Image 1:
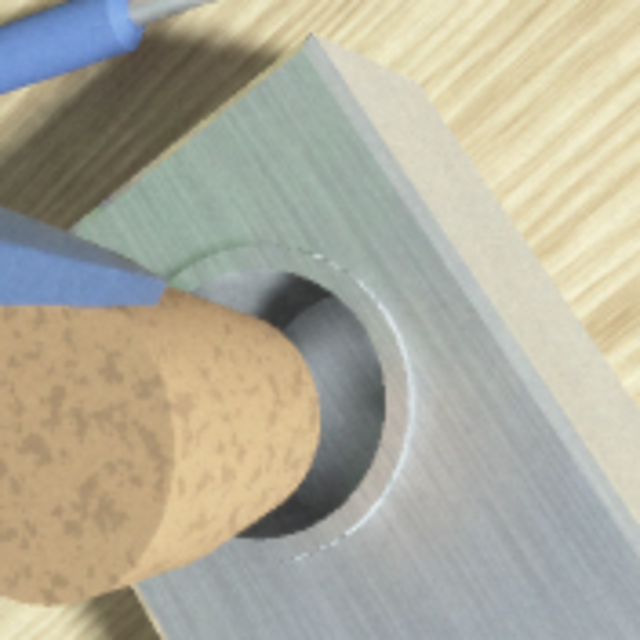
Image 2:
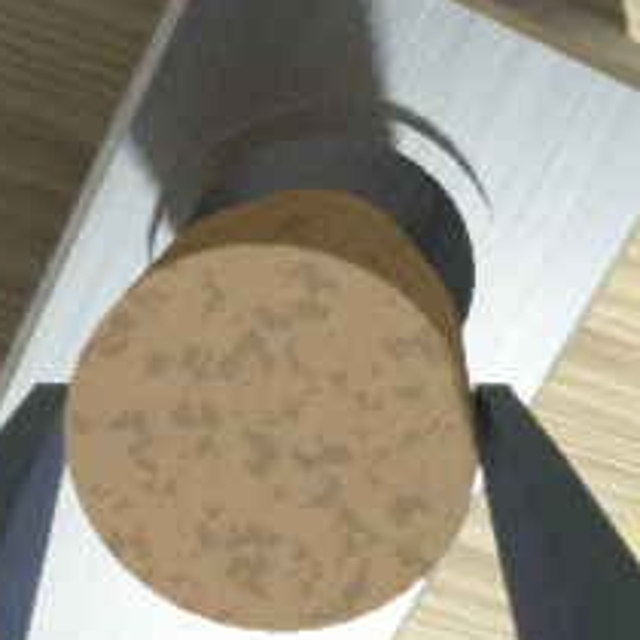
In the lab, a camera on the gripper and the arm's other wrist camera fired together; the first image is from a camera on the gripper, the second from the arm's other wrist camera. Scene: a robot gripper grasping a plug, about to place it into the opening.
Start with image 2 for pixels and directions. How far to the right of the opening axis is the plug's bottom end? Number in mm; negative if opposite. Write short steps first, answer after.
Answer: Leading end at (312, 301), opening at (325, 279)
Gap along the axis ≈ 6.5 mm
Pushed straight in, it lands at (310, 280)
Its miss has a component of 15.1 px left
Scale that way ≈ 8.66 px/mm
Offset = 15.1 / 8.66 = 1.7 mm
Final answer: -1.7

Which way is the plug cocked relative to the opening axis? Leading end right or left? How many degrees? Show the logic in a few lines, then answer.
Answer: Leading end at (312, 301)
30 mm back along its center line: (281, 402)
If it were straight, that would be at (320, 421)
The difference has a component of 37.4 px left
At about 10.83 px/mm, that's 37.4 / 10.83 = 3.5 mm
Its back end leans asin(3.5 / 30) = 7° that way, so its leading end points right
Final answer: Right, 7°

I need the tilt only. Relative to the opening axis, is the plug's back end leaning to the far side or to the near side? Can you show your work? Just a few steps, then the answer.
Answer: If it were straight, the plug would be seen about 22° from end-on
It's seen about 19° from end-on
Its back end leans 22 - 19 = 3° to the near side, so its leading end points to the far side
Final answer: Near side
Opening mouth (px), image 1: (254, 404)
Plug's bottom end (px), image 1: (226, 416)
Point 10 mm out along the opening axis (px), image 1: (221, 403)
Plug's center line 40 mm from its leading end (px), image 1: (33, 441)
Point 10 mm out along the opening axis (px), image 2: (328, 312)
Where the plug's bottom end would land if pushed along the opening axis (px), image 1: (247, 416)

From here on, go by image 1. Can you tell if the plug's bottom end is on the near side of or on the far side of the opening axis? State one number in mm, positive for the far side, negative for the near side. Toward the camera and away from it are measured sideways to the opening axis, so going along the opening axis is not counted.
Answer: +0.8

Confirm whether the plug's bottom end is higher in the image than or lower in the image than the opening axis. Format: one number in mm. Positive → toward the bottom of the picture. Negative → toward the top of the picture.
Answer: +1.5

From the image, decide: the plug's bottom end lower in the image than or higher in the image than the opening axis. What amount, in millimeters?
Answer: Lower, 1.5 mm
